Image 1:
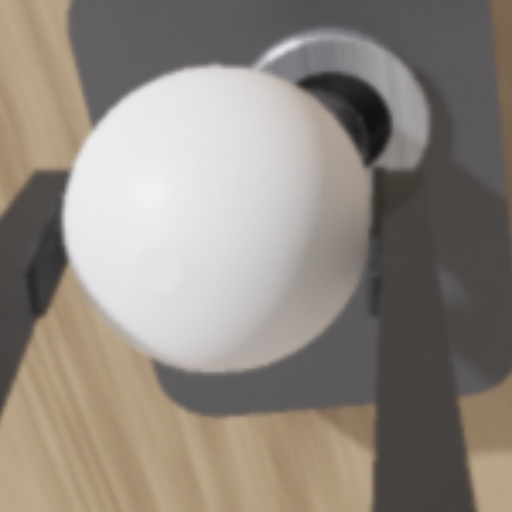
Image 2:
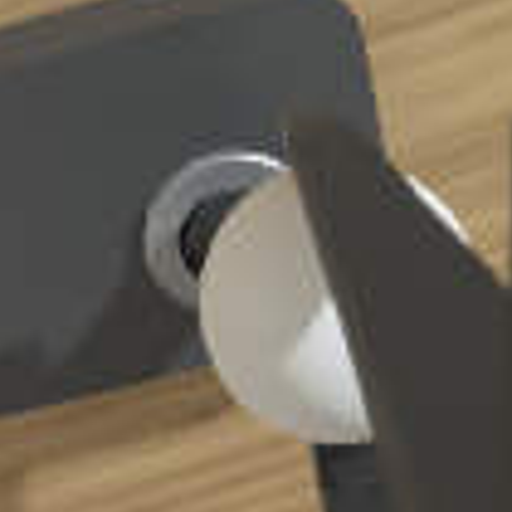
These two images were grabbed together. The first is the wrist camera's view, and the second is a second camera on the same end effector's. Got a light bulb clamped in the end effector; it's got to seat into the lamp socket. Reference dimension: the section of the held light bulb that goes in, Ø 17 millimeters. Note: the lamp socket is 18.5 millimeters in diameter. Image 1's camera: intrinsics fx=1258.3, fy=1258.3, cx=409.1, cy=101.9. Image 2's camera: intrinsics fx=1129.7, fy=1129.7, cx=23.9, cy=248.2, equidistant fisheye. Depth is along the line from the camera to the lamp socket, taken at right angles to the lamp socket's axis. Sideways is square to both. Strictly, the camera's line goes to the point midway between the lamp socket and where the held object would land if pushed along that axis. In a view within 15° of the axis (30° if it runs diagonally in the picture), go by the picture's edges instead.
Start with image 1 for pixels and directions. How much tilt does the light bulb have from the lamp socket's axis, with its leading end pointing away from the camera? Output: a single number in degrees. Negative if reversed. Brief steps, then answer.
Leading end at (316, 141)
50 mm back along its center line: (184, 247)
If it were straight, that would be at (288, 348)
The difference has a component of 73.0 px closer to the camera
At about 7.04 px/mm, that's 73.0 / 7.04 = 10.4 mm
Its tail end leans asin(10.4 / 50) = 12° that way, so its leading end points farther from the camera
Answer: 12

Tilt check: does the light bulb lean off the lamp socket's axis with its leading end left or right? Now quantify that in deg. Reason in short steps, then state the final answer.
Leading end at (316, 141)
50 mm back along its center line: (184, 247)
If it were straight, that would be at (288, 348)
The difference has a component of 114.9 px left
At about 8.69 px/mm, that's 114.9 / 8.69 = 13.2 mm
Its tail end leans asin(13.2 / 50) = 15° that way, so its leading end points right
Answer: right, 15 degrees
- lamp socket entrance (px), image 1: (333, 125)
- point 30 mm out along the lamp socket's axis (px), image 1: (321, 230)
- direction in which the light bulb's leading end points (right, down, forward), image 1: [0.23, -0.21, 0.95]
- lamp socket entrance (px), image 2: (233, 239)
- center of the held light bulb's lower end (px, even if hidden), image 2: (232, 239)
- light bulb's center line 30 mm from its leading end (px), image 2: (311, 285)
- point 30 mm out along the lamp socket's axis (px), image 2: (266, 338)
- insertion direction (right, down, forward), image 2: [0.00, -0.48, 0.88]
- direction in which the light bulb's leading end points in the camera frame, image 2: [-0.19, -0.22, 0.96]
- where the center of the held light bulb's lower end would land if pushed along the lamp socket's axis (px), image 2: (228, 227)
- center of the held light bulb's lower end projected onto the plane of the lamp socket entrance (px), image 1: (318, 128)
